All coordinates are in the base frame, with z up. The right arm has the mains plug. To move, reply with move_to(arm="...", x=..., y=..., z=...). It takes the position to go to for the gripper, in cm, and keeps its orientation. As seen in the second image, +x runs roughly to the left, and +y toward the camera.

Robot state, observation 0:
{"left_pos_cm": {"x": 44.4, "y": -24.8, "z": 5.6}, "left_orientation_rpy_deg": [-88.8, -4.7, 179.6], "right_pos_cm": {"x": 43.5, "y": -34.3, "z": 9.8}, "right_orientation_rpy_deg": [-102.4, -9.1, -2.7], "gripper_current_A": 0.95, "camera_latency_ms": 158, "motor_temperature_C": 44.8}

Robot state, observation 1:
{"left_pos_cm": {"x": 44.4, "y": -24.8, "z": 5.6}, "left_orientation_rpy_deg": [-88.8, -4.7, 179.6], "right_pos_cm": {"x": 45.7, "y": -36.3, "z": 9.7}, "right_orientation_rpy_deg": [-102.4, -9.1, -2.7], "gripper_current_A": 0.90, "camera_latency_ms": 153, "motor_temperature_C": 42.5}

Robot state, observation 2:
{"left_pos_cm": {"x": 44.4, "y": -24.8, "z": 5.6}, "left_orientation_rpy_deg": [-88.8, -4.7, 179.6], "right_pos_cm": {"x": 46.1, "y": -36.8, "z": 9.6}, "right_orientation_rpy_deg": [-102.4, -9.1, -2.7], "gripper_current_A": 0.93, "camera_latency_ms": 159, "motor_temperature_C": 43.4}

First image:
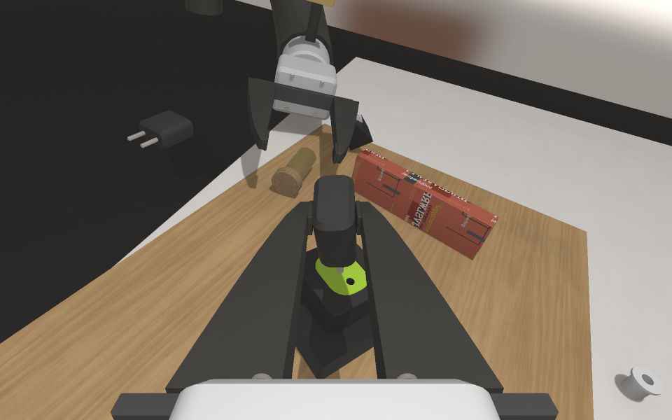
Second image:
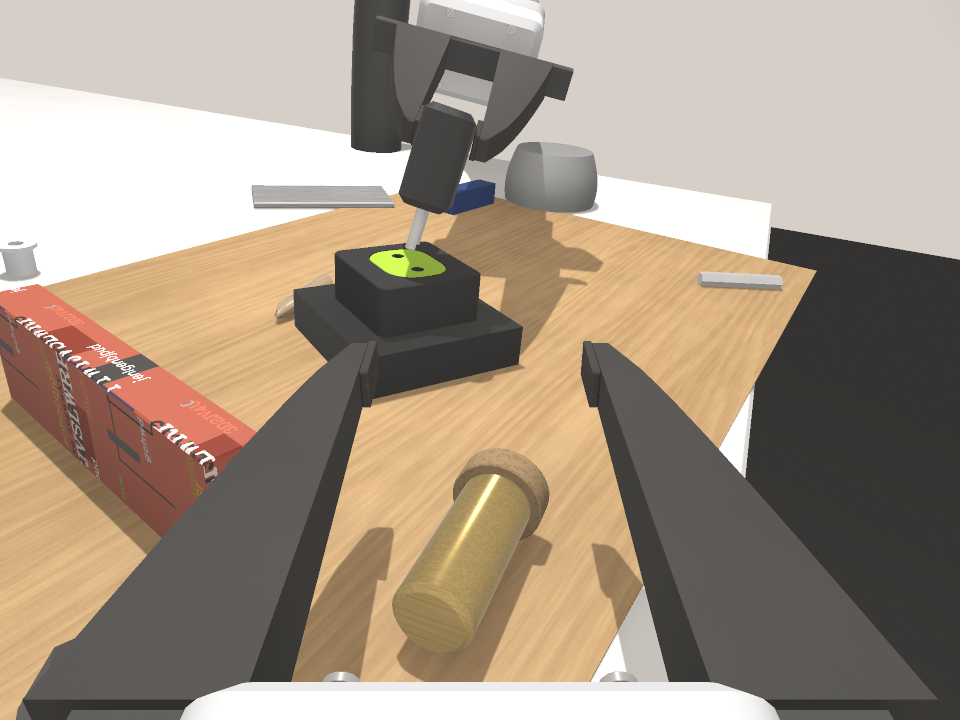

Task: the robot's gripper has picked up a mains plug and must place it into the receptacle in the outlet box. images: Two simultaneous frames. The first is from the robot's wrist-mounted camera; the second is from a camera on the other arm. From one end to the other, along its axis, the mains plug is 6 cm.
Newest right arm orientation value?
[-102.4, -9.1, -2.7]
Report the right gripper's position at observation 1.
{"x": 45.7, "y": -36.3, "z": 9.7}
